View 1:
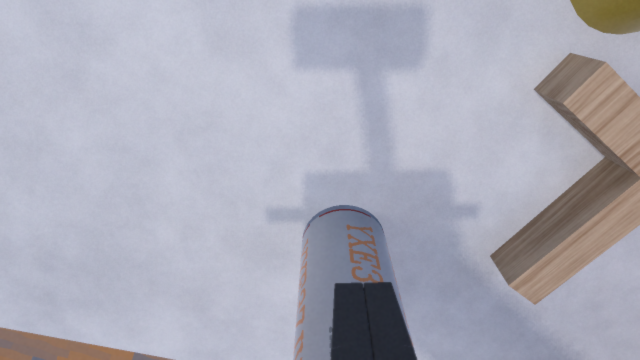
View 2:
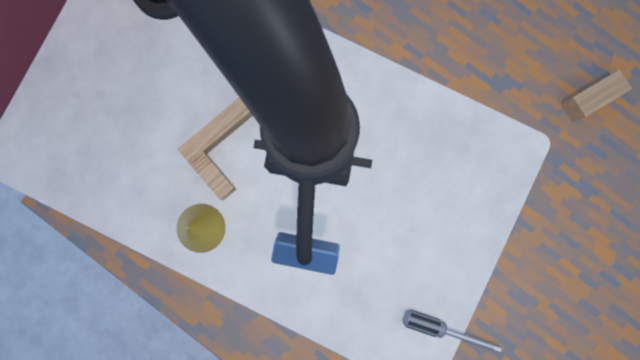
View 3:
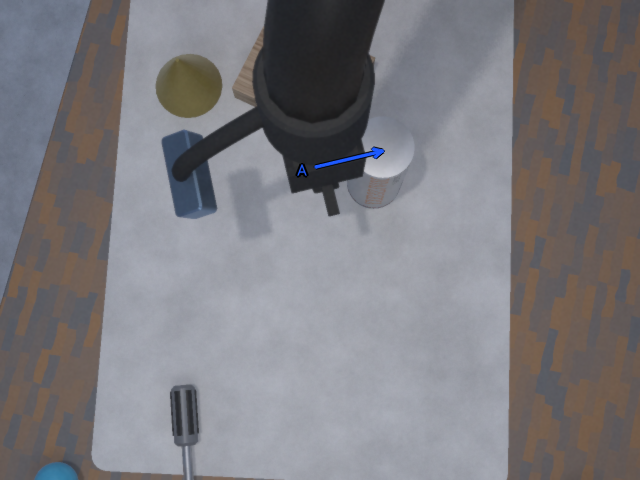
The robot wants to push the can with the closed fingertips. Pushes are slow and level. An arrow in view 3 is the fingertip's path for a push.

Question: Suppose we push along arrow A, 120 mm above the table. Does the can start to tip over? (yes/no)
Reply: yes

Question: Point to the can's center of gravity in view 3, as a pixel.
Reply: [377, 166]
